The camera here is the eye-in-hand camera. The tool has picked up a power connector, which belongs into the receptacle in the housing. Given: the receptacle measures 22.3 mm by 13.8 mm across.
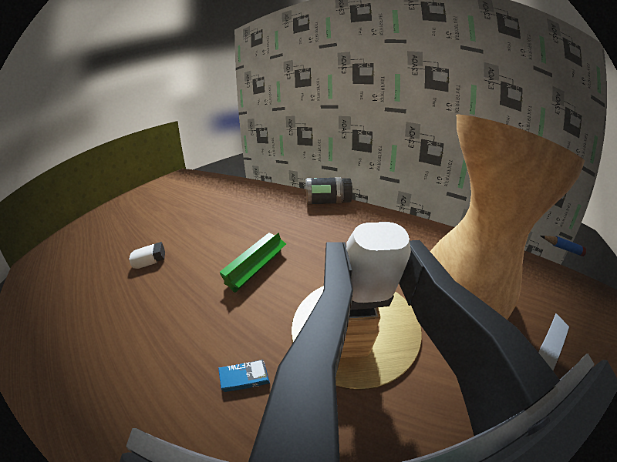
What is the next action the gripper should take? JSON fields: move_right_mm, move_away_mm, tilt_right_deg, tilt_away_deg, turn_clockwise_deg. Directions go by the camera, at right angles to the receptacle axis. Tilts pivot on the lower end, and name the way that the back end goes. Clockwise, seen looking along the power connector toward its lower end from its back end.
{"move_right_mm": -6.0, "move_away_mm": -2.4, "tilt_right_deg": -1, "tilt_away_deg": 10, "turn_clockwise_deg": 0}
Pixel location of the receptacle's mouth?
[352, 306]
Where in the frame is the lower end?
[366, 297]
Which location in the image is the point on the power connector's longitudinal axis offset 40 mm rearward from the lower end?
[380, 241]
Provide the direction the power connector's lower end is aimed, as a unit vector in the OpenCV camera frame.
[0.07, 0.75, 0.66]
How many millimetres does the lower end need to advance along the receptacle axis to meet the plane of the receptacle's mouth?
6 mm
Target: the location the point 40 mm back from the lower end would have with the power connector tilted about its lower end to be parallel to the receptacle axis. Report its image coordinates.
[379, 230]
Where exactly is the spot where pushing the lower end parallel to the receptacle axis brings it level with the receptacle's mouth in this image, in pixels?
[364, 304]
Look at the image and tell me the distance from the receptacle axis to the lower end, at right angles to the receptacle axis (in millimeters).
6 mm
